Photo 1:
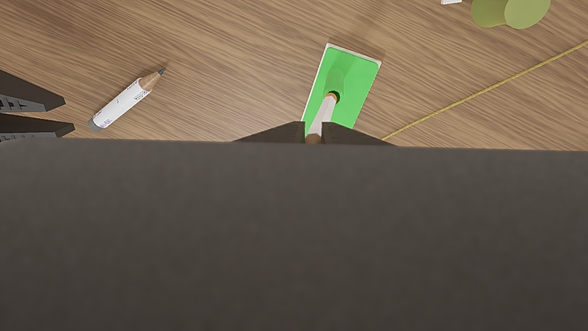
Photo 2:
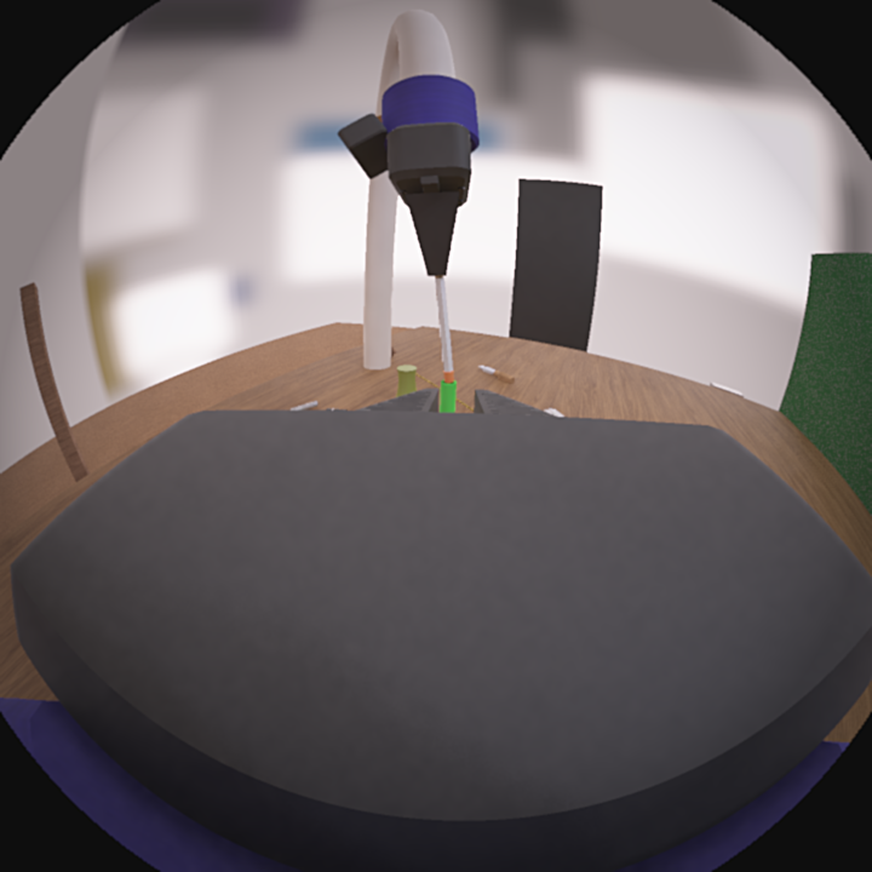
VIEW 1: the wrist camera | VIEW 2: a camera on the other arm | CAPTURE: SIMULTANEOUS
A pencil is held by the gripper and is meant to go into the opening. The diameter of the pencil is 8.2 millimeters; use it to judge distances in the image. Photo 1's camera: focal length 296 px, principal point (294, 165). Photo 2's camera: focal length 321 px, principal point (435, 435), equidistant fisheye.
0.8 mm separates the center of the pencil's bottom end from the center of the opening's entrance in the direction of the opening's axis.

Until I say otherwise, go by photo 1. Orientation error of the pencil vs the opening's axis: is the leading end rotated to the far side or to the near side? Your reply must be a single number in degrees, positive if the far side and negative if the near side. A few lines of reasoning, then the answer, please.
If it were straight, the pencil would be seen about 18° from end-on
It's seen about 11° from end-on
Its tail end leans 18 - 11 = 7° to the near side, so its leading end points to the far side
Final answer: +7
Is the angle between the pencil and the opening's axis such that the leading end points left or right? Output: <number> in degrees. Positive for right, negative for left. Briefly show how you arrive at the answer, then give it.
Leading end at (330, 98)
50 mm back along its center line: (323, 117)
If it were straight, that would be at (327, 129)
The difference has a component of 5.1 px left
At about 2.0 px/mm, that's 5.1 / 2.0 = 2.6 mm
Its tail end leans asin(2.6 / 50) = 3° that way, so its leading end points right
Final answer: +3
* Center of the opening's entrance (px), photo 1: (333, 97)
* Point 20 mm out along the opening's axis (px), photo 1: (332, 108)
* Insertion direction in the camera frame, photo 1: [0.14, -0.51, 0.85]
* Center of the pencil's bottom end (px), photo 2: (449, 381)
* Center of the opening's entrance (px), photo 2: (448, 382)
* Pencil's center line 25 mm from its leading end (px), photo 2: (446, 353)
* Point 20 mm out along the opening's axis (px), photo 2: (449, 359)
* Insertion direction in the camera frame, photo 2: [-0.03, 0.87, 0.49]
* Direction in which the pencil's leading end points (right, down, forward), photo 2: [0.10, 0.85, 0.52]
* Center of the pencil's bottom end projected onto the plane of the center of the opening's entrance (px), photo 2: (449, 382)
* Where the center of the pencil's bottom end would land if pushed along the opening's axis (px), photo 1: (330, 98)
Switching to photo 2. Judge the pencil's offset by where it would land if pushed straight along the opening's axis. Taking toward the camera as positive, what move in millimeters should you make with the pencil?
-1.6 mm
